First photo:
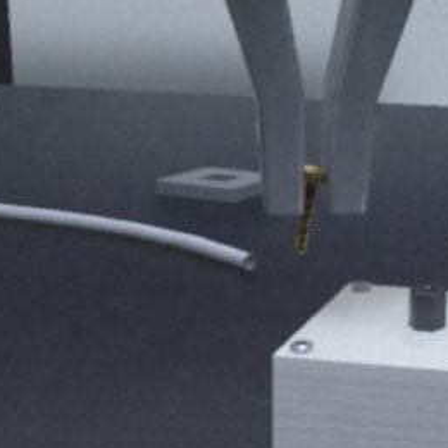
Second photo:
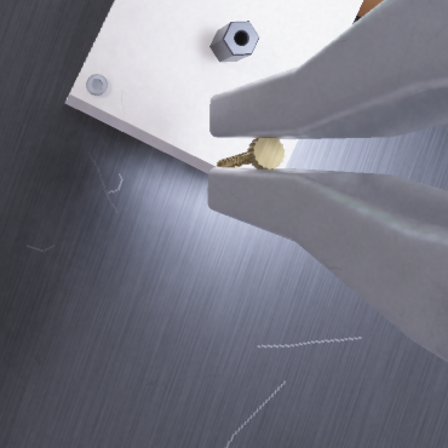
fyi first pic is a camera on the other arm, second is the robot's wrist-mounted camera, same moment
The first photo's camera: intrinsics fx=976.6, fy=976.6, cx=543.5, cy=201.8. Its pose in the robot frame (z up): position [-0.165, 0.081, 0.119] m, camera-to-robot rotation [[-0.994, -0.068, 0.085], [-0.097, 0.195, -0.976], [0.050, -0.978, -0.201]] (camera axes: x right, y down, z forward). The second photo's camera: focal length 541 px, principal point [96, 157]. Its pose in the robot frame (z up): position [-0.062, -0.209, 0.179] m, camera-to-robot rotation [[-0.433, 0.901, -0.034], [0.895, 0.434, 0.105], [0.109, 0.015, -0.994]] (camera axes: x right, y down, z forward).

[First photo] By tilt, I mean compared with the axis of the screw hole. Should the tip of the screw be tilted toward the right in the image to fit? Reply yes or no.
yes
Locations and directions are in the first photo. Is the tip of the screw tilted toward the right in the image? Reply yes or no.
no
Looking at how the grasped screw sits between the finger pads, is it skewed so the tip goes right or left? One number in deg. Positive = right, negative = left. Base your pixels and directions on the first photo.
-9
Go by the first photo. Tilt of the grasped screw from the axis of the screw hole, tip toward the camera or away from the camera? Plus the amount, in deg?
Away, 4°
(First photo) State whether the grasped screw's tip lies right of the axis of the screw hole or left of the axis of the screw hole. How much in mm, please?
Left, 35 mm
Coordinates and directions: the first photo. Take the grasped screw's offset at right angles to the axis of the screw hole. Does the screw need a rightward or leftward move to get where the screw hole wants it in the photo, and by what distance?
Rightward, 35 mm
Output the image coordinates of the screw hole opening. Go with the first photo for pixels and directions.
[428, 288]
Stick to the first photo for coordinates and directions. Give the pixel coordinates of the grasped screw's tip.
[299, 251]
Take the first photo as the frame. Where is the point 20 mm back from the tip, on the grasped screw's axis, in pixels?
[312, 180]
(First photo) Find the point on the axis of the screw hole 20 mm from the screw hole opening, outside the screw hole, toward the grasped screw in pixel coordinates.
[430, 217]
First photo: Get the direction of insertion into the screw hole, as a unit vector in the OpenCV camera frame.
[-0.05, 0.98, 0.20]
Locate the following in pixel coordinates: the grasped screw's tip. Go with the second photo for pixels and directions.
[221, 165]
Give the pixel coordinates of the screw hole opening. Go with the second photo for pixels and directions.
[241, 38]
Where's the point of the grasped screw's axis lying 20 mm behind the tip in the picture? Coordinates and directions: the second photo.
[262, 153]
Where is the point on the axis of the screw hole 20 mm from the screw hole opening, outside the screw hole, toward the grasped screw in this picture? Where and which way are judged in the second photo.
[274, 20]
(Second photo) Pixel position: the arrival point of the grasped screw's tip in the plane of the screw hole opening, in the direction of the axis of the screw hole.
[209, 164]
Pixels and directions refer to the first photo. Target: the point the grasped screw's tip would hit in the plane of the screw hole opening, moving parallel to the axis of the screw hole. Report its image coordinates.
[299, 286]
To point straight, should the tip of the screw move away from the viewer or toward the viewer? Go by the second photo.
away
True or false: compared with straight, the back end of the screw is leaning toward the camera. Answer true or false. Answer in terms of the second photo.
false
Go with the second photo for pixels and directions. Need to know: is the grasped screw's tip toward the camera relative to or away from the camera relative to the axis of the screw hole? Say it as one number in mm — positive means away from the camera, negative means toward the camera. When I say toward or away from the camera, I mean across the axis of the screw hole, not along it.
-17
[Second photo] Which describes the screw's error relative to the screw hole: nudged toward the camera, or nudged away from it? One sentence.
It's nudged toward the camera.
